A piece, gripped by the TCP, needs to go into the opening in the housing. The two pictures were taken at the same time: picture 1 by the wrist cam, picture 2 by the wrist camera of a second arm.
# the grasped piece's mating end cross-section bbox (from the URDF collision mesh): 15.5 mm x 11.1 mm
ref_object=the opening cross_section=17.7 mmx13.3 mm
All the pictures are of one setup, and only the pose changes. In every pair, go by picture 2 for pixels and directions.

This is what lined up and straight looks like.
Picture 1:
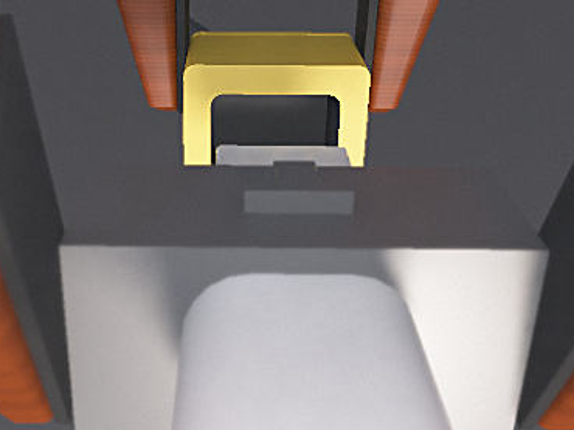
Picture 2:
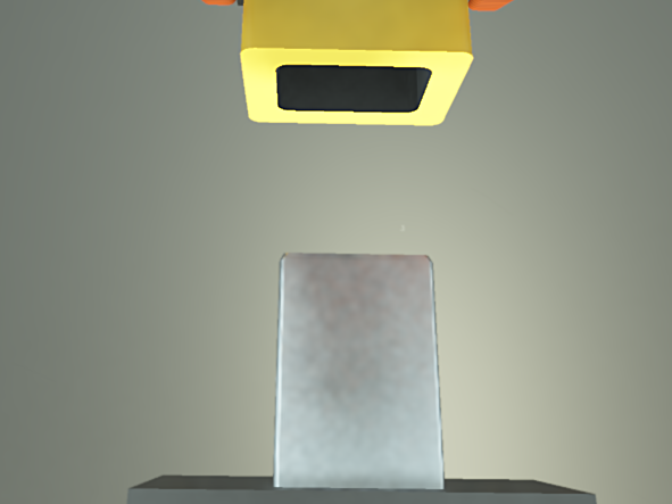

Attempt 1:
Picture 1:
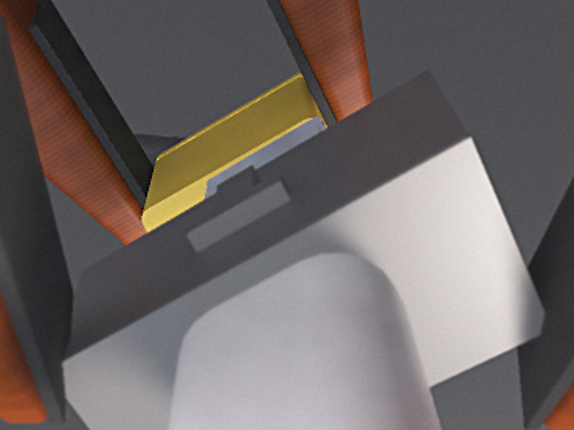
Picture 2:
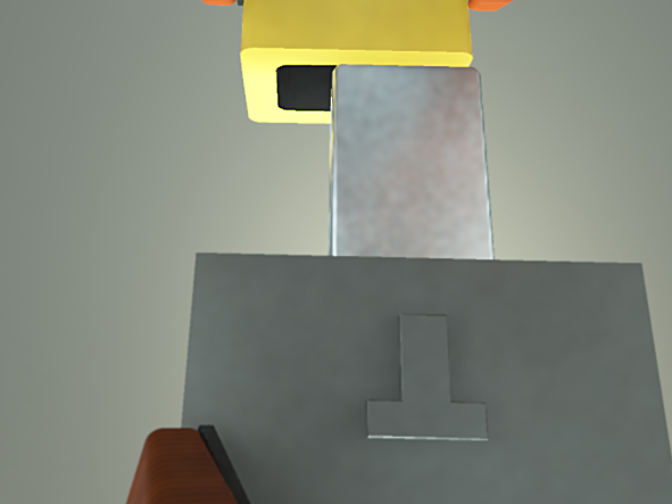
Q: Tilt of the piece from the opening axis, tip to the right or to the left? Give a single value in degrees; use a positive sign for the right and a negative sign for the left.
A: 0.6
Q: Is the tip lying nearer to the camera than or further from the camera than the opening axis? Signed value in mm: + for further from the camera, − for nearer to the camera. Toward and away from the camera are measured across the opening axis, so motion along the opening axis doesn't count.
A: -4.2
